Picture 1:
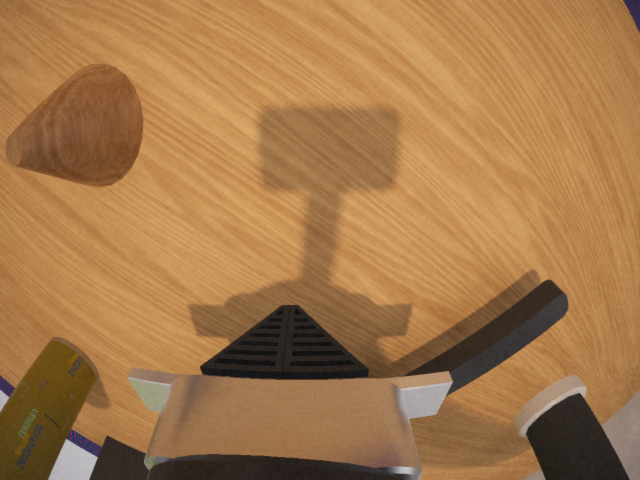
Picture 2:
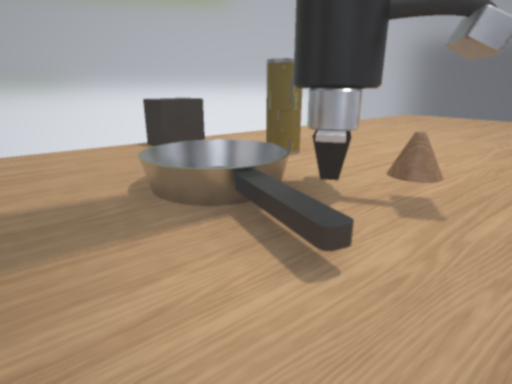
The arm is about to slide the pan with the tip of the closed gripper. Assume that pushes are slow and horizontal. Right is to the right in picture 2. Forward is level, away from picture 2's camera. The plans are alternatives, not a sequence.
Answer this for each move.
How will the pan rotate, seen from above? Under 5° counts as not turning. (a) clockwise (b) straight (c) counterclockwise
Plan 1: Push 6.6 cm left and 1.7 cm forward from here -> b
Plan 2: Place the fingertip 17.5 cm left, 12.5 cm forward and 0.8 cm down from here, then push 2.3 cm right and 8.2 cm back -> c
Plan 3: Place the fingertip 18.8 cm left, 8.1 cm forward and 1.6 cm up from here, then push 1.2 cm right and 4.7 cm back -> c
